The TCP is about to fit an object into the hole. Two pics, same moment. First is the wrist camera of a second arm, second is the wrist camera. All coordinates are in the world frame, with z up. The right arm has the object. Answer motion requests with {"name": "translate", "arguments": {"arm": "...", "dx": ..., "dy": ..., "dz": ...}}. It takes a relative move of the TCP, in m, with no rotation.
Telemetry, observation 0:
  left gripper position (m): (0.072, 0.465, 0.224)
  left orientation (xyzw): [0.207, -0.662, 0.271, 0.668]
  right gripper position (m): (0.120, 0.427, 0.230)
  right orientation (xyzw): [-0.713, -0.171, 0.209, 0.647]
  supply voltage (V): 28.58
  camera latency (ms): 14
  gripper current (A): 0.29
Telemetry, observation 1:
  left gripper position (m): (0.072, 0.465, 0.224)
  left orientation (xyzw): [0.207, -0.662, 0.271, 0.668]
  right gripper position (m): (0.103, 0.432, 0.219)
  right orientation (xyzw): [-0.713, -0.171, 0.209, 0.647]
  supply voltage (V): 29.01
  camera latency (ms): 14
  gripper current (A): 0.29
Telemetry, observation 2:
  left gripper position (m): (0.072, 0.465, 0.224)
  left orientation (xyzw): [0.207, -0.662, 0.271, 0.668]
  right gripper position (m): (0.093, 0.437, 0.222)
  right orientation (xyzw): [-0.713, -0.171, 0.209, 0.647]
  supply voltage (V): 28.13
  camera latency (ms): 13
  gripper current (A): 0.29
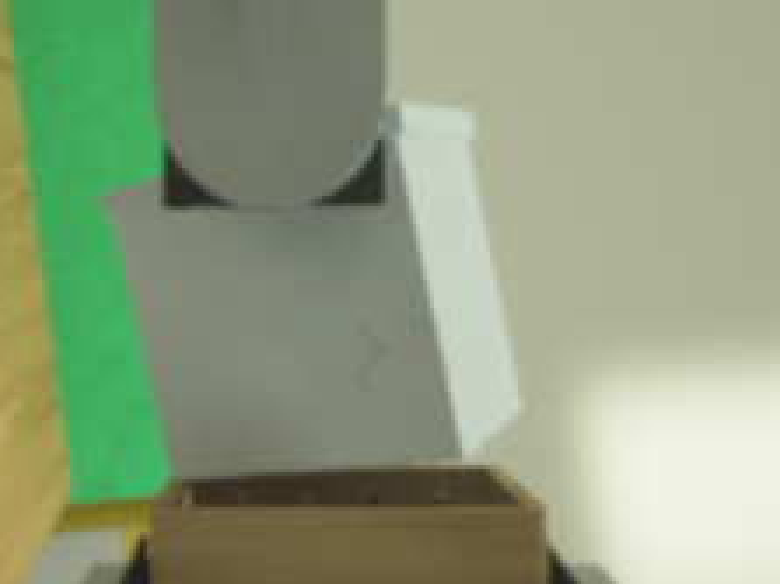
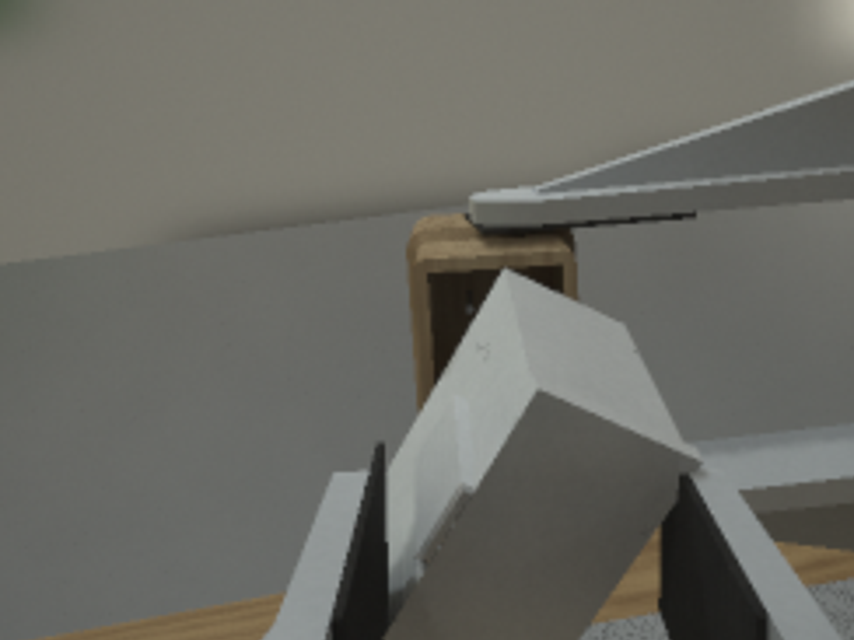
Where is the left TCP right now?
(0.072, 0.465, 0.224)

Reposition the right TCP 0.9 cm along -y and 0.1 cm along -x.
{"name": "translate", "arguments": {"arm": "right", "dx": -0.001, "dy": -0.009, "dz": 0.000}}
